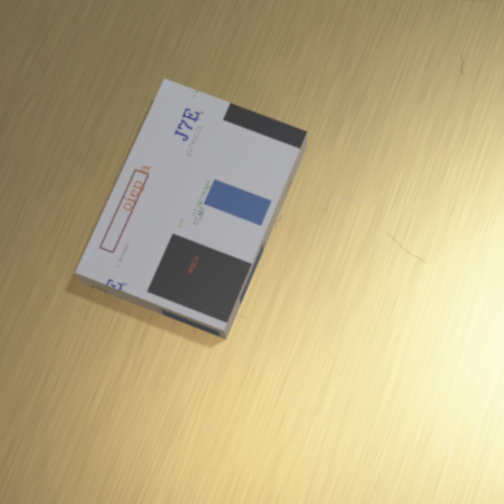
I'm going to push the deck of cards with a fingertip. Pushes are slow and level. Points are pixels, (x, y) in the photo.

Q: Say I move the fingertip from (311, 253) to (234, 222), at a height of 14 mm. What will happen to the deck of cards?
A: It slides along with almost no turn.

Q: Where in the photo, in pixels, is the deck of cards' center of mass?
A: (195, 207)

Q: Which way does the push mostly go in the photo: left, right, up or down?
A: left
